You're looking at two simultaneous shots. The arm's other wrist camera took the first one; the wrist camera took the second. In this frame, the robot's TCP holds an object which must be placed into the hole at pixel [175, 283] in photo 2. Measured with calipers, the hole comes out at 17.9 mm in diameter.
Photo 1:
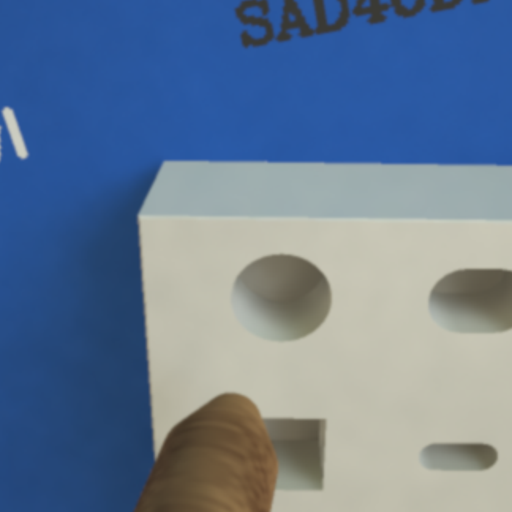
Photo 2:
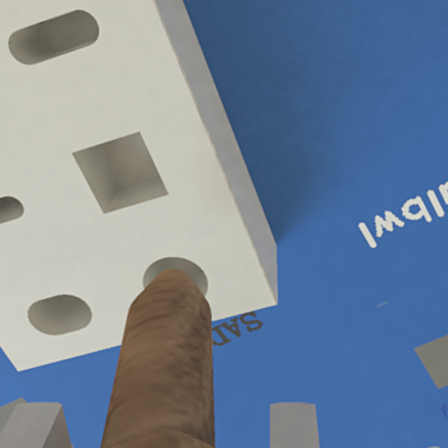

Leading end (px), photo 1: (233,415)
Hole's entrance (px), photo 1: (281,299)
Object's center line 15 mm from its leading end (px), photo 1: (212,486)
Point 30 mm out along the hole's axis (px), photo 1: (281,416)
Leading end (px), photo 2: (172,284)
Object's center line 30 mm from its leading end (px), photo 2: (162,401)
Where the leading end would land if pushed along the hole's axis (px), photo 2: (184,242)
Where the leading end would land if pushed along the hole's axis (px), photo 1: (239,353)

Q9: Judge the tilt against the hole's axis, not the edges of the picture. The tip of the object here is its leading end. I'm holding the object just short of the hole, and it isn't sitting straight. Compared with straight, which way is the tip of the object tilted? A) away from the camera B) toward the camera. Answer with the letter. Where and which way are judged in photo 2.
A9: A

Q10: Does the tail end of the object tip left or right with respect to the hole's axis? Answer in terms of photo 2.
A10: Right

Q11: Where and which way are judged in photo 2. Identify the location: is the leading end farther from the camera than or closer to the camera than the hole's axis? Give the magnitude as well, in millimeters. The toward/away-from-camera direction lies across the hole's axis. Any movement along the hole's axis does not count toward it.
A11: Closer, 13.8 mm

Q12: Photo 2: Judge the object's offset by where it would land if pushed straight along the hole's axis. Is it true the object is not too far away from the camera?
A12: Yes

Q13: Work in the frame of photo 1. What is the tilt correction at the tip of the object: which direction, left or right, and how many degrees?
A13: Left, 8°
